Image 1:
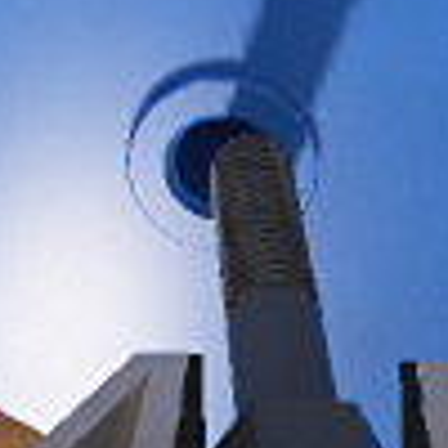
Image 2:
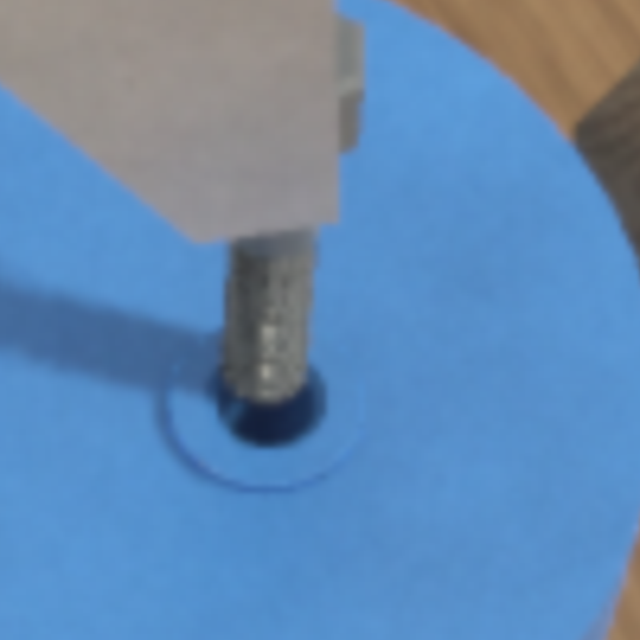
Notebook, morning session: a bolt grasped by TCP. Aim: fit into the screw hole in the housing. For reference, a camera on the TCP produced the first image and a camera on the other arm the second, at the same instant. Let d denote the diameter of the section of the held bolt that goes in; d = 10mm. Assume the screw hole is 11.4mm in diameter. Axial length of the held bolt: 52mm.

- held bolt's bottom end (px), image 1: (251, 169)
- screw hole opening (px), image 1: (222, 167)
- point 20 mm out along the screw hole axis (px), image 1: (218, 281)
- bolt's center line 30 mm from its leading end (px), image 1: (280, 364)
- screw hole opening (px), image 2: (266, 398)
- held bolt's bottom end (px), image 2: (263, 370)
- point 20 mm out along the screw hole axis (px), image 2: (269, 299)
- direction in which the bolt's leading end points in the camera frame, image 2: [-0.01, 0.58, 0.82]
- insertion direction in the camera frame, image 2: [0.03, 0.50, 0.87]
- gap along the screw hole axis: 0.0006 m
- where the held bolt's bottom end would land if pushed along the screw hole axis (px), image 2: (263, 373)
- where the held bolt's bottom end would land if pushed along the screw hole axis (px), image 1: (251, 167)

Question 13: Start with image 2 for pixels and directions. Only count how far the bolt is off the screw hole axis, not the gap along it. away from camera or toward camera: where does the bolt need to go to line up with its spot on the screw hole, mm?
toward camera, 3.4 mm

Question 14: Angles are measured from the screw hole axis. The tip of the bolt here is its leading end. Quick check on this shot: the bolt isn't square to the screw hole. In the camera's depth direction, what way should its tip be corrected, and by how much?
Away from the camera, 5.4°

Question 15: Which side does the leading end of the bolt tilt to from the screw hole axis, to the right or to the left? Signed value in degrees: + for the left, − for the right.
+1.6

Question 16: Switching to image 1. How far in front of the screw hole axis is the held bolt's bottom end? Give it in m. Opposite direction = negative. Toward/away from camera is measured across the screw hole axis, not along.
+0.0003

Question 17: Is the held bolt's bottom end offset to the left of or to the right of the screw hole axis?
right

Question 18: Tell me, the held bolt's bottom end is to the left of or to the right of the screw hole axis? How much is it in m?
right, 0.0034 m
